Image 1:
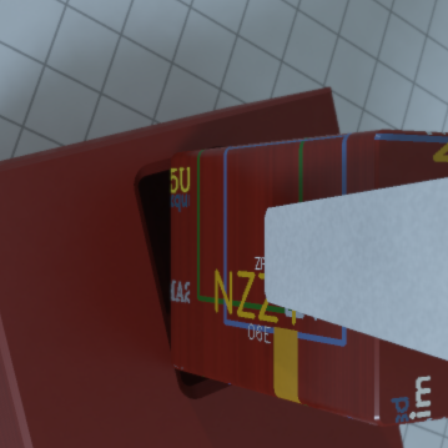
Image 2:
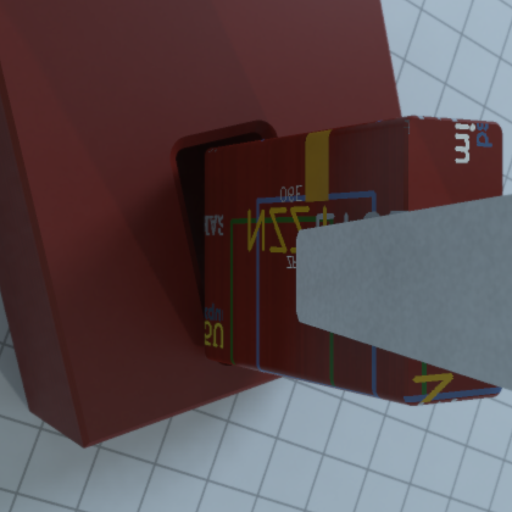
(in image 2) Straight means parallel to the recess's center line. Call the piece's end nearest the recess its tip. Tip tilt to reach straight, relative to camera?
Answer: 3° away from the camera.
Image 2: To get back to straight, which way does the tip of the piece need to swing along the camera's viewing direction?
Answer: Away from the camera
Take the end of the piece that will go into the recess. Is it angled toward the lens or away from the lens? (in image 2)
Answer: Toward the lens
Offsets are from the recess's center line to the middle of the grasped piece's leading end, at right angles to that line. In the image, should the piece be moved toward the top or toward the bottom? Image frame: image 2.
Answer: Top
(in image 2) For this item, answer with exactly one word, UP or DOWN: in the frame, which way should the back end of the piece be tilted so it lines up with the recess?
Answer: DOWN
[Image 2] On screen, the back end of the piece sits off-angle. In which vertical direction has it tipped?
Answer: Up
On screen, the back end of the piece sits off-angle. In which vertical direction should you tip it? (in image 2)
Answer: Down
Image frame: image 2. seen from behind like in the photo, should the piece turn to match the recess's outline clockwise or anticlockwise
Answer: anticlockwise
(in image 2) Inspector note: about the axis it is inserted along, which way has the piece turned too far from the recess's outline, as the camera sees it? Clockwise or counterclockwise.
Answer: clockwise
